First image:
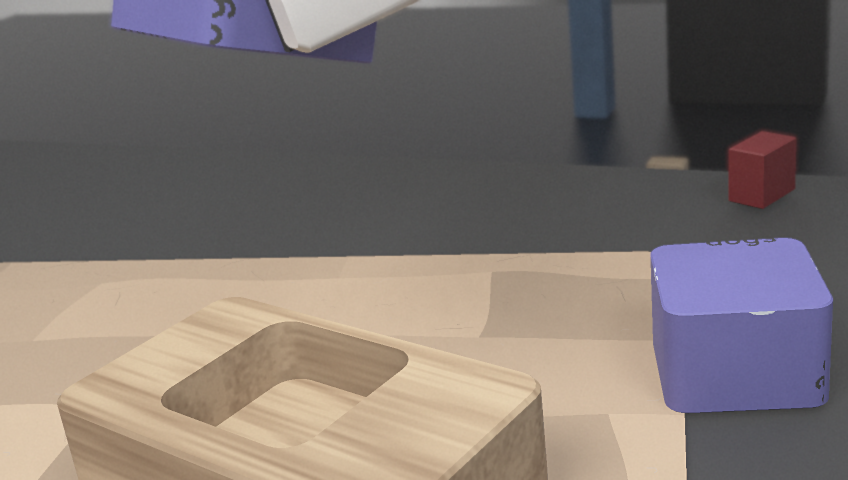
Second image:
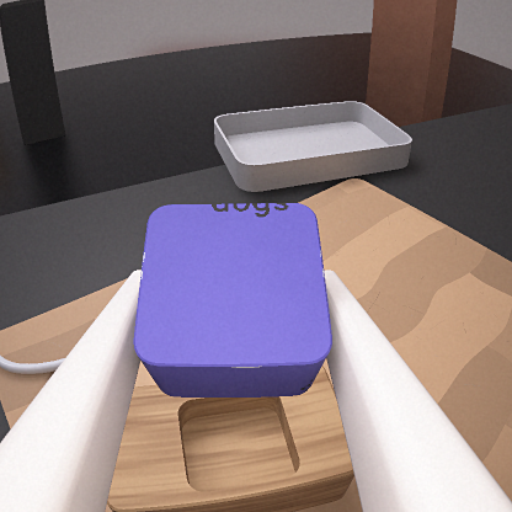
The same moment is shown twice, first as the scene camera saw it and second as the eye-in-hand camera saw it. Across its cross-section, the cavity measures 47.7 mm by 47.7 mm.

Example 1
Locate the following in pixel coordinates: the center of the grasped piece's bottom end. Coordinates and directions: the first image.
(241, 45)
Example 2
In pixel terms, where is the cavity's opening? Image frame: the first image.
(285, 378)
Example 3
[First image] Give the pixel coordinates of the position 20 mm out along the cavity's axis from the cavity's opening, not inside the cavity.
(272, 306)
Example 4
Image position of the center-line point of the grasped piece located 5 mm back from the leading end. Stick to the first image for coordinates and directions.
(244, 22)
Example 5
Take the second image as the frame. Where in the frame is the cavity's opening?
(236, 437)
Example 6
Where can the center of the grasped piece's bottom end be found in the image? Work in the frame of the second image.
(234, 325)
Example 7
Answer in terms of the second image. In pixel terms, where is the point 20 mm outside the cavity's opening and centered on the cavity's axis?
(235, 415)
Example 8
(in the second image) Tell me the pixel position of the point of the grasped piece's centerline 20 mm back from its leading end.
(233, 297)
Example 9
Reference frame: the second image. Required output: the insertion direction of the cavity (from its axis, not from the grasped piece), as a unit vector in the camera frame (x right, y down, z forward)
[0.02, 0.86, 0.50]
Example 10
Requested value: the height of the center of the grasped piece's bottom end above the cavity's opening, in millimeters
82 mm
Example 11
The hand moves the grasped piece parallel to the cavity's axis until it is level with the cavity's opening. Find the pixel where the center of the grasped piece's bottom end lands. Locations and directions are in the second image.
(238, 446)
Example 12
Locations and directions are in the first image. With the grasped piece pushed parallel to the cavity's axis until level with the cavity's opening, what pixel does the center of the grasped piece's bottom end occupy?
(299, 369)
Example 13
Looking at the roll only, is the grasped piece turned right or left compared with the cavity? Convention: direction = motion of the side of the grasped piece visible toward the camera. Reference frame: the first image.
left
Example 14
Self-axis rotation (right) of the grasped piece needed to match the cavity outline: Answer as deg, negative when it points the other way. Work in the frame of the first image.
+11
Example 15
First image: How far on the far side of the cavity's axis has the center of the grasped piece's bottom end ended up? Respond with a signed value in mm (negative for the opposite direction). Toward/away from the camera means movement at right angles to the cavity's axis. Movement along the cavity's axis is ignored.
+3
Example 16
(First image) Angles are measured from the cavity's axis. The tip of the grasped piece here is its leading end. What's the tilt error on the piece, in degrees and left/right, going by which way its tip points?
16° left
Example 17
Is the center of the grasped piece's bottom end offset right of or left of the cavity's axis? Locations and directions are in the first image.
right
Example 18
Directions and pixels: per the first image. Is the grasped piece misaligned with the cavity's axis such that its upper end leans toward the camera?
no
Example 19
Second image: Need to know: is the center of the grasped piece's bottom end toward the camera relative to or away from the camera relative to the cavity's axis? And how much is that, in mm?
toward, 5 mm
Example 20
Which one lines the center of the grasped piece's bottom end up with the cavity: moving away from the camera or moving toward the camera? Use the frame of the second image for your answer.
away
